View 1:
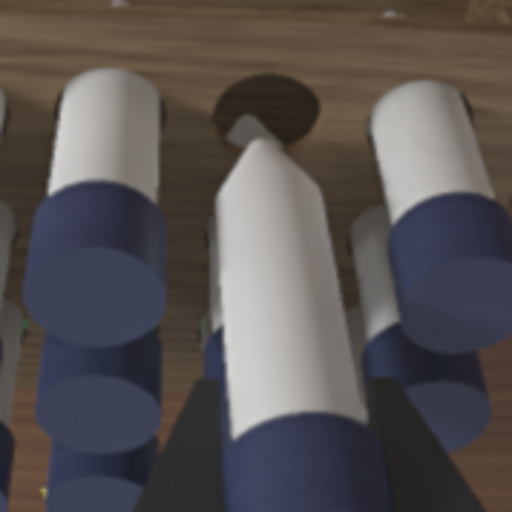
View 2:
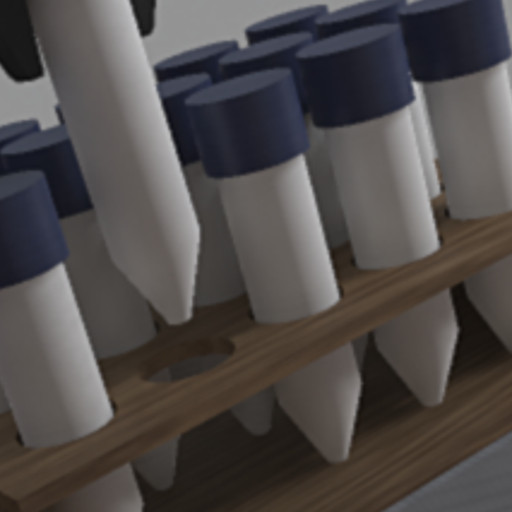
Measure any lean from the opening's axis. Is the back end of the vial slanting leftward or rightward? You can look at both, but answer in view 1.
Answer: It slants rightward.

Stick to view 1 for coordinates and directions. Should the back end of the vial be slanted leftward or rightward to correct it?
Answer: It should be slanted leftward.

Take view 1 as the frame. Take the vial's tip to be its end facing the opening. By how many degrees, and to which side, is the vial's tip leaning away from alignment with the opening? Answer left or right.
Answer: 1.9 degrees, left

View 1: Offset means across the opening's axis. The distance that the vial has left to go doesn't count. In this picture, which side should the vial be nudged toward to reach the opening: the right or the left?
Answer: It should be nudged toward the right.
